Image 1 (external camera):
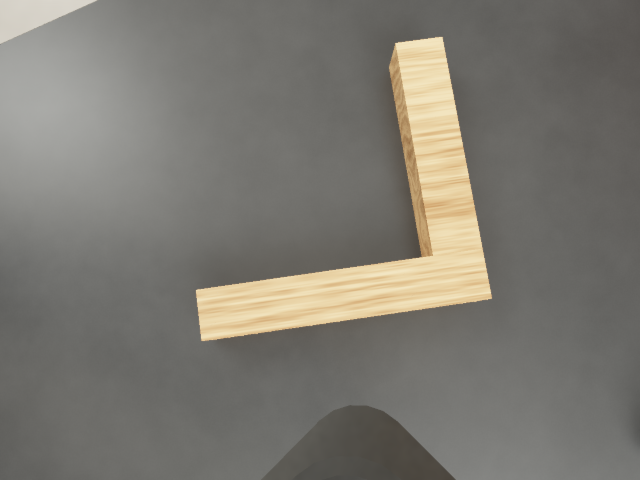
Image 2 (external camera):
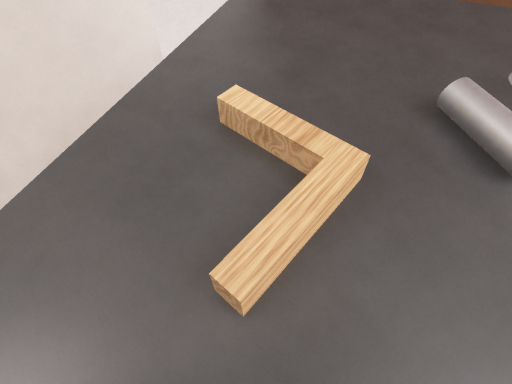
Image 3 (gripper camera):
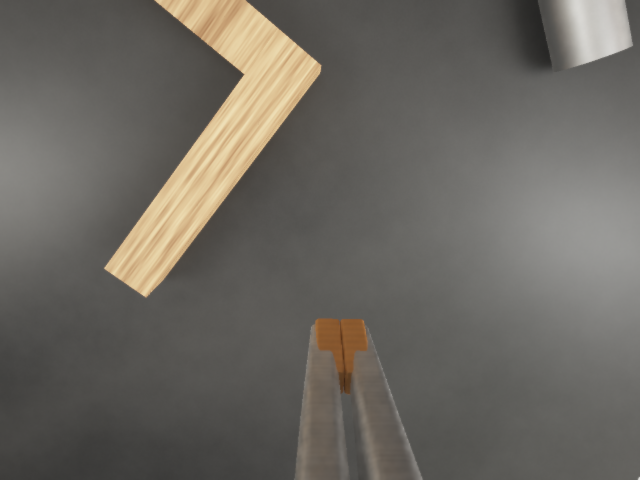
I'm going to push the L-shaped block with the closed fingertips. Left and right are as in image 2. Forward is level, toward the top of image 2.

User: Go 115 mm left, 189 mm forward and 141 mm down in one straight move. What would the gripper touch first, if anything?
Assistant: The L-shaped block
